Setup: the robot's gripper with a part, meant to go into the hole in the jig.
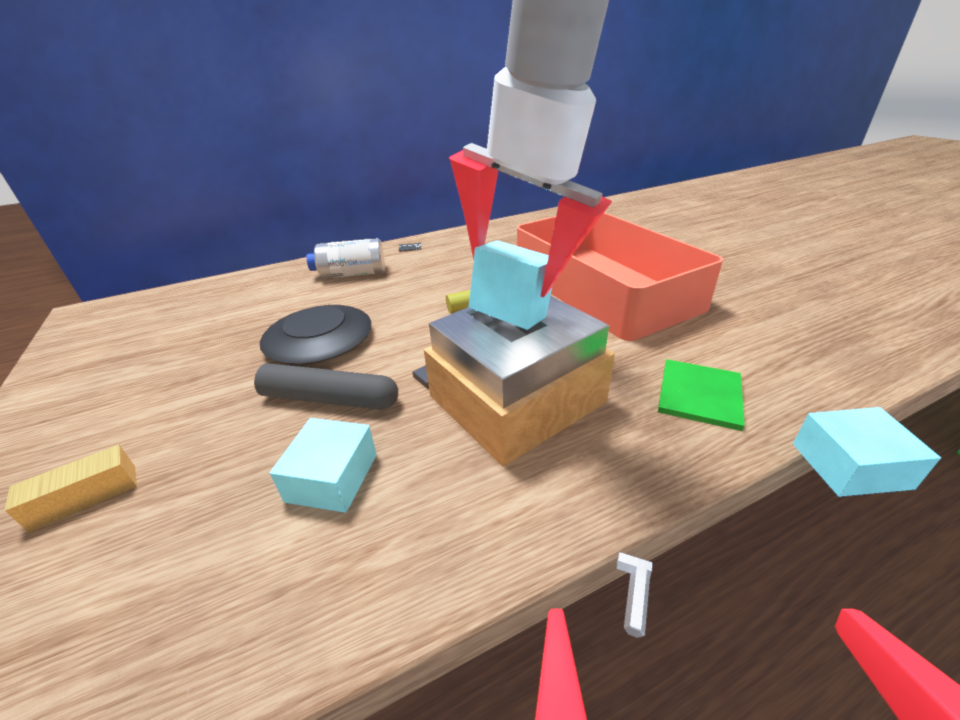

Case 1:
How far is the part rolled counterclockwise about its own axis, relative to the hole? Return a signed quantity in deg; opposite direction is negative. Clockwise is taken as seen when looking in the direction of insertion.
20
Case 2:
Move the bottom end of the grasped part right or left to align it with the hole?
left
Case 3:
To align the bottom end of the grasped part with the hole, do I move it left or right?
left
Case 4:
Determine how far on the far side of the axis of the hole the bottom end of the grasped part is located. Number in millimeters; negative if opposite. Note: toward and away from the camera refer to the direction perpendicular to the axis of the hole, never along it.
1.1
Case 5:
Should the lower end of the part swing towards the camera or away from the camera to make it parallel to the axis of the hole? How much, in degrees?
6° away
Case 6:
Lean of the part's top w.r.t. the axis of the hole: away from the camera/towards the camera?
away
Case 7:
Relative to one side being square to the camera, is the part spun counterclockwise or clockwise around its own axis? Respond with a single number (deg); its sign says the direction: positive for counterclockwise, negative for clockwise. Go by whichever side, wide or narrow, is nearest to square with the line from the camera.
-27
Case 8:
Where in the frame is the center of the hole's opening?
(505,318)
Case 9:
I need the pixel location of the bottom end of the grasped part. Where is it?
(507,312)
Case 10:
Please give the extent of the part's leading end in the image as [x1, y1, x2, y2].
[468, 297, 545, 329]
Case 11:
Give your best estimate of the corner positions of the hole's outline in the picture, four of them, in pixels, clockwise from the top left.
(469,312), (500,299), (544,325), (511,340)
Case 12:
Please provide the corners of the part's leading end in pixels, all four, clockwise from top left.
(468,307), (489,297), (545,317), (527,329)
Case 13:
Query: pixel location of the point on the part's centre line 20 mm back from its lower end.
(511,286)
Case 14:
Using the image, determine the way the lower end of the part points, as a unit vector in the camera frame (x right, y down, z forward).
[-0.11, 0.86, 0.50]
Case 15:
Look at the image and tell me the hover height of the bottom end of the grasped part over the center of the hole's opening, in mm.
4.4
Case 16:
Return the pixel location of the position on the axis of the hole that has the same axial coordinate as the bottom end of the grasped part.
(505,313)
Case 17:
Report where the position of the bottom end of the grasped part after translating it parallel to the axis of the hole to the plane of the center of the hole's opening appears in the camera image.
(507,317)
